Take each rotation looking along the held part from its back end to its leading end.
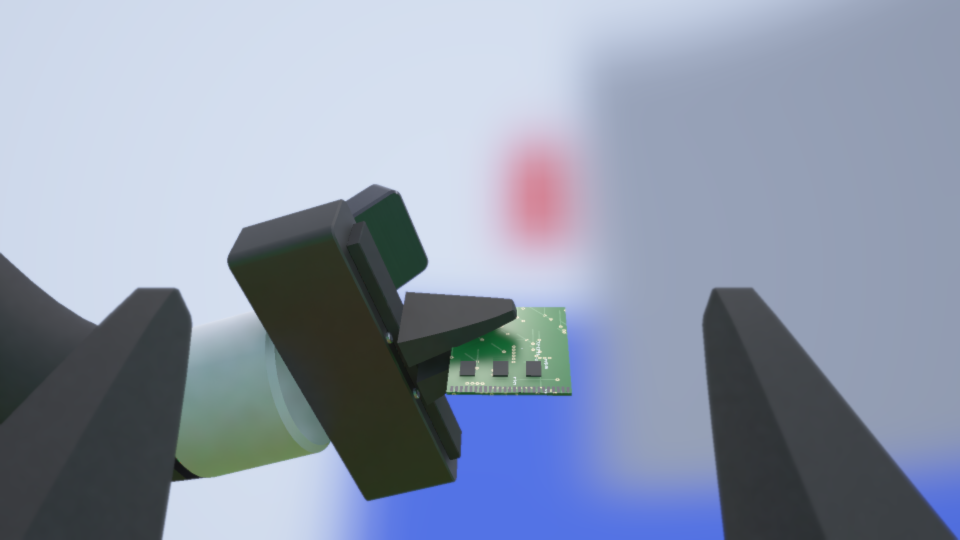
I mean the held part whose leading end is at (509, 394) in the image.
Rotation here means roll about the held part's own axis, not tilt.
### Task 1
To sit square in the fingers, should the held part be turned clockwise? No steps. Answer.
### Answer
yes
